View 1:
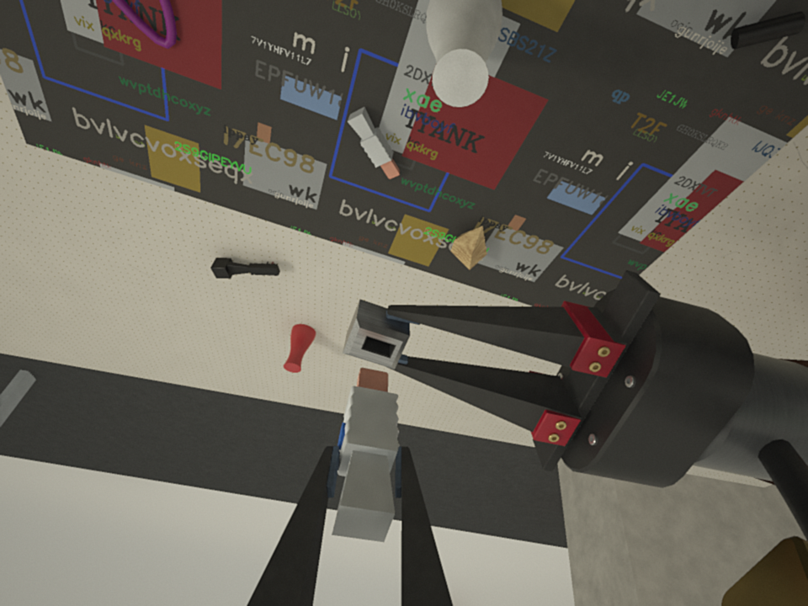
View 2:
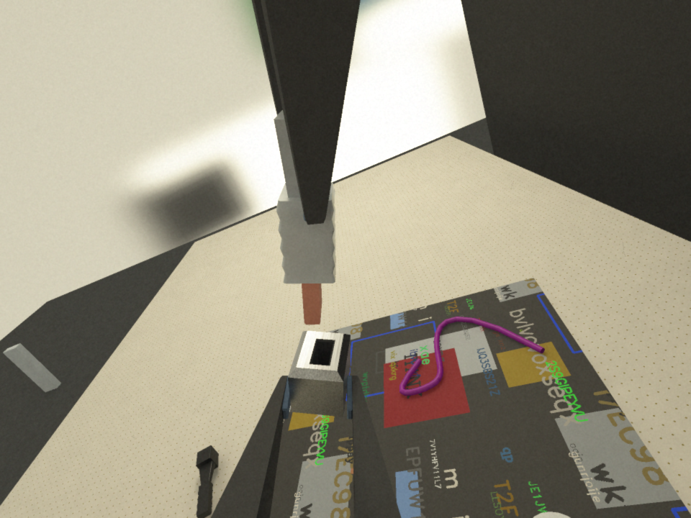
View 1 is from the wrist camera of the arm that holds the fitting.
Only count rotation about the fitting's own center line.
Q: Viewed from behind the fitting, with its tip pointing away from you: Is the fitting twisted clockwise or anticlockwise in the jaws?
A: clockwise
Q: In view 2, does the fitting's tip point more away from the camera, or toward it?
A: away
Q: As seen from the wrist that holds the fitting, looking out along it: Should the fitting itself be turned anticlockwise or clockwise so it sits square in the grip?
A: anticlockwise
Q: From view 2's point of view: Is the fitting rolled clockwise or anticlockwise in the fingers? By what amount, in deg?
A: clockwise, 13.6°
